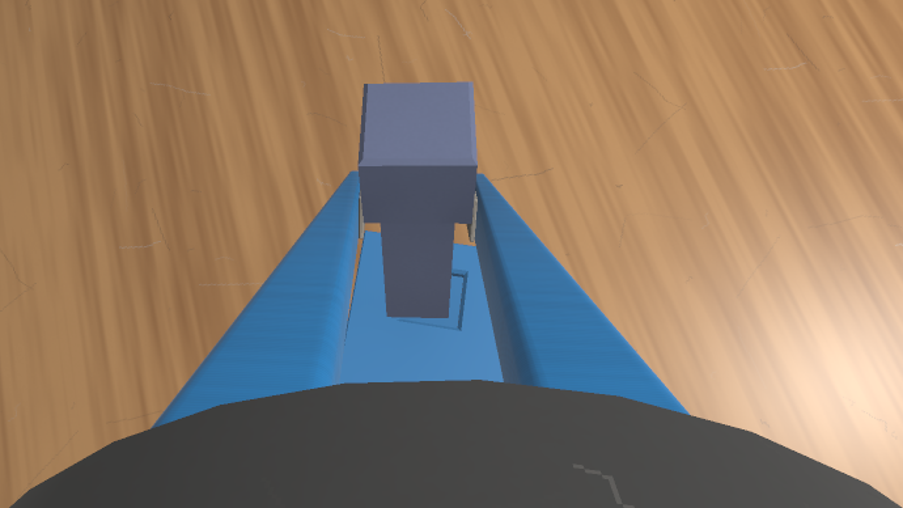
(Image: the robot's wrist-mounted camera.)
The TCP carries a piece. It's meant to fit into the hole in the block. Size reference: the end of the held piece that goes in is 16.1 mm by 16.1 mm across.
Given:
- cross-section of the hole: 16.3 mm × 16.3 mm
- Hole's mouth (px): [432, 295]
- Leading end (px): [417, 291]
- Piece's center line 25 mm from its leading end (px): [417, 237]
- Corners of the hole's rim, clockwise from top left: [408, 265], [464, 273], [458, 327], [400, 317]
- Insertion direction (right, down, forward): [0.07, 0.43, 0.90]
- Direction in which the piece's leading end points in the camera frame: [0.10, 0.59, 0.80]
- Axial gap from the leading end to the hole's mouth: 12.5 mm
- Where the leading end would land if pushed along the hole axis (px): [415, 306]
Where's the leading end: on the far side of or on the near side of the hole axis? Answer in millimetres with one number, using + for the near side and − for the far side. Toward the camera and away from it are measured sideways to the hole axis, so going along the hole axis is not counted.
+4.1
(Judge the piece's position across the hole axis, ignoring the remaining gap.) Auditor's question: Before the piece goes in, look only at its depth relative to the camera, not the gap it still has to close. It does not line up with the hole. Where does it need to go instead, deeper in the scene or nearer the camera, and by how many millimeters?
Deeper in the scene, 4.1 mm
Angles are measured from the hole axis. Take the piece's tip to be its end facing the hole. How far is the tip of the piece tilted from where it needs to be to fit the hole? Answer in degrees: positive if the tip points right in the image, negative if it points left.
+4°
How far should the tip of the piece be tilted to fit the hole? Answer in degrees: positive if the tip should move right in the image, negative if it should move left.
-4°
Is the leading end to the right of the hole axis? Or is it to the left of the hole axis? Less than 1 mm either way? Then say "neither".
Left
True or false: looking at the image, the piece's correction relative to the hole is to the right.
True
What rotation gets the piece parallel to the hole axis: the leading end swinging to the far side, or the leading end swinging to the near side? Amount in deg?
Far side, 10°
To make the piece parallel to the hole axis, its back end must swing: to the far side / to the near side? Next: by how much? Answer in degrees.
Near side, 10°
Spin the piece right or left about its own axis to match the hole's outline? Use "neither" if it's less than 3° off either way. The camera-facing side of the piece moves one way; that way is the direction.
Left
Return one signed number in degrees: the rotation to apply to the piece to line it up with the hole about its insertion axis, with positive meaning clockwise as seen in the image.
7
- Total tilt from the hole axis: 11°
